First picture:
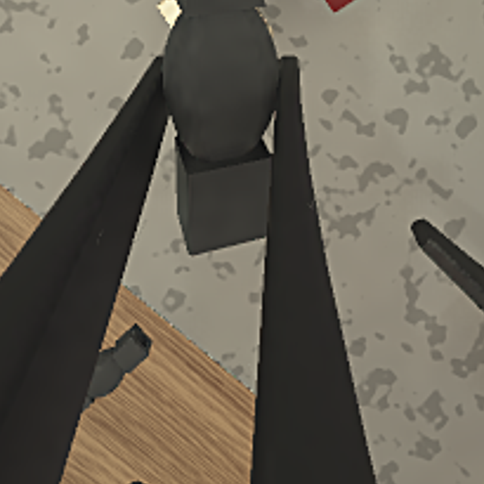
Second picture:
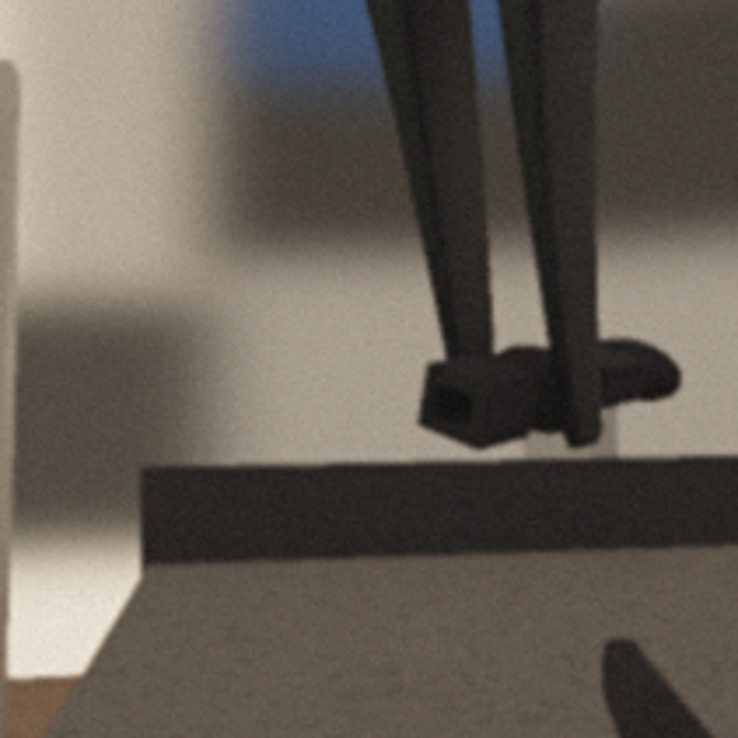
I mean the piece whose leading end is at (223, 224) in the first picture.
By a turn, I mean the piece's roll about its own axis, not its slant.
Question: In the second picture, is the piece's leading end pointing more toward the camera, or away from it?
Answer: toward
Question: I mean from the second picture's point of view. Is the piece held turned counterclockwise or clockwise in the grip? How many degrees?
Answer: clockwise, 20°
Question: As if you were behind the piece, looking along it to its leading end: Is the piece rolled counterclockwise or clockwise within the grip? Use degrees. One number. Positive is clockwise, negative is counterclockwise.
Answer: -20
